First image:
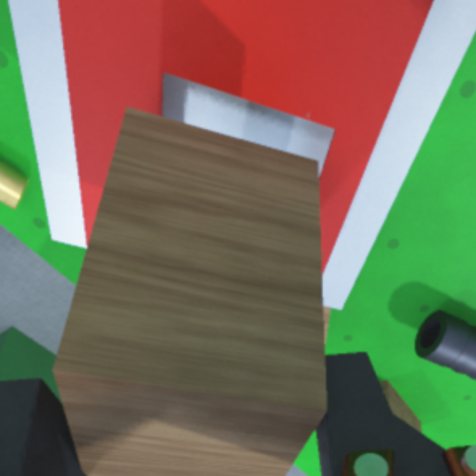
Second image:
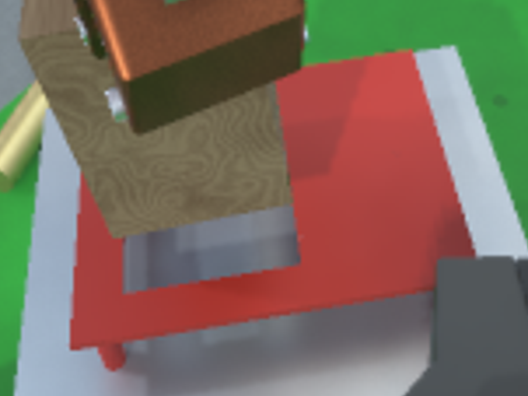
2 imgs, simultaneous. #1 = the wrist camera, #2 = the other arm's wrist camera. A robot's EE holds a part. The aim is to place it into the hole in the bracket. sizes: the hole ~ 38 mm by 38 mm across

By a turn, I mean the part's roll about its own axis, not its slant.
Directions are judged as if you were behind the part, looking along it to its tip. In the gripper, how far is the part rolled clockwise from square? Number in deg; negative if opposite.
17

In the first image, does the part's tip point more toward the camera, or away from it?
Away
